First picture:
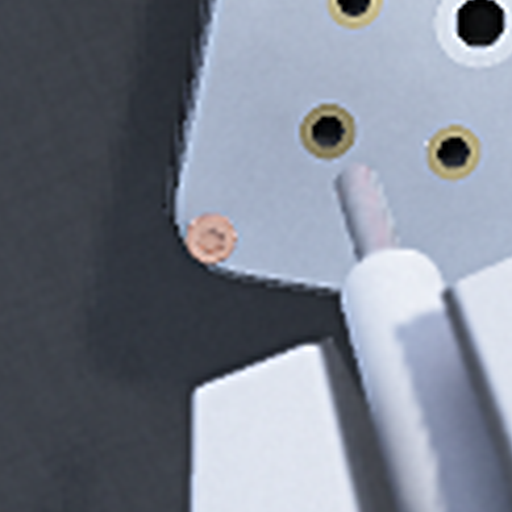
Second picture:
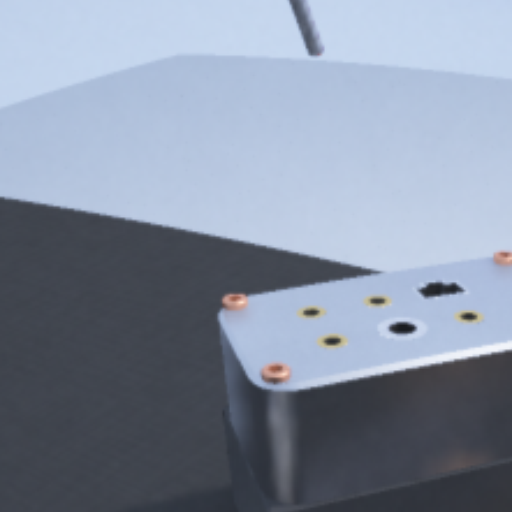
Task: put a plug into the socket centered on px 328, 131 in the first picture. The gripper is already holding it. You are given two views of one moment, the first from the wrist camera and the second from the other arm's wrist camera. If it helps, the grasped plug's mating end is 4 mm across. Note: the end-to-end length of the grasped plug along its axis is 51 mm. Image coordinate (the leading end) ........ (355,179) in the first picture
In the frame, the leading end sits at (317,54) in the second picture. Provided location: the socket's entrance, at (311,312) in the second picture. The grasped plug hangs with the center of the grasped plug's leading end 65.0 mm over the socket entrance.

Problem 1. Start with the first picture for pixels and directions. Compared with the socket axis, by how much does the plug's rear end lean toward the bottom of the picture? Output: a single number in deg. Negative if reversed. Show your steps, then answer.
Leading end at (355,179)
30 mm back along its center line: (419,379)
If it were straight, that would be at (395,263)
The difference has a component of 123.9 px toward the bottom of the picture
At about 12.69 px/mm, that's 123.9 / 12.69 = 9.8 mm
Its rear end leans asin(9.8 / 30) = 19° that way, so its leading end points toward the top of the picture
So: 19
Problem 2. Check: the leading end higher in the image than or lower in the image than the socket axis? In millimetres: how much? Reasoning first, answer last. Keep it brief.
Leading end at (355,179), socket at (328,131)
Gap along the axis ≈ 65.0 mm
Pushed straight in, it lands at (306,79)
Its miss has a component of 53.0 px toward the top of the picture
Scale that way ≈ 7.39 px/mm
Offset = 53.0 / 7.39 = 7.2 mm
So: 7.2 mm higher
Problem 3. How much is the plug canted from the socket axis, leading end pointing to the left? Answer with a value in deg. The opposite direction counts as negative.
5
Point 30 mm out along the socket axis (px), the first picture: (349,177)
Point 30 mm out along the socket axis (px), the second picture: (304,201)
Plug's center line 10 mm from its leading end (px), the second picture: (304,17)
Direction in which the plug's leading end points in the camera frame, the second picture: [0.30, 0.62, 0.72]
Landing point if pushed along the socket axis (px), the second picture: (330,301)
